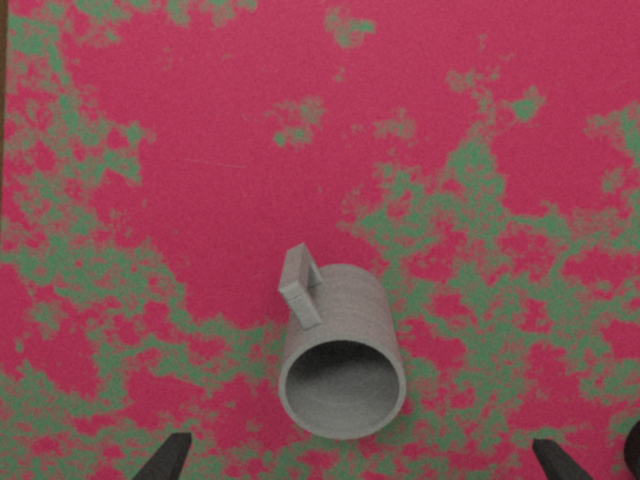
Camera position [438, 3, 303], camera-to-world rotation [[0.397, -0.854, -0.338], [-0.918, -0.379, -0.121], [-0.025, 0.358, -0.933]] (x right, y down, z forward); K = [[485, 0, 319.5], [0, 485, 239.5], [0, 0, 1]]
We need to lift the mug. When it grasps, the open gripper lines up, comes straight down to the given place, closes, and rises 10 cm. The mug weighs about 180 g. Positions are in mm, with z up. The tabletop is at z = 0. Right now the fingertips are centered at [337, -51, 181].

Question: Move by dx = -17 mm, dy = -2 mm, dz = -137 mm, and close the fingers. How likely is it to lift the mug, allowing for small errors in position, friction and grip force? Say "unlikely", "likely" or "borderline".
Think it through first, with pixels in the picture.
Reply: Open fingertips: [248, 289] and [430, 291]
Their height above the table: 45 mm
Way in: clear.
The fingers overlap it by 32 mm from their tips.
Width at the pads: 36 mm
Once gripped, the pads press on it head-on.
Weight: about 180 g
Center of mass: [336, 330], 34 mm horizontally from the middle of where it's gripped
The pads can hold that.
Answer: likely

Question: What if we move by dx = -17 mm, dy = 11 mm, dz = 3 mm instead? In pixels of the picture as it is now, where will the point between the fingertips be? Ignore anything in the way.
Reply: [307, 473]

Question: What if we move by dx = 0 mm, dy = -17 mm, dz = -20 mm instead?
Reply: [401, 414]
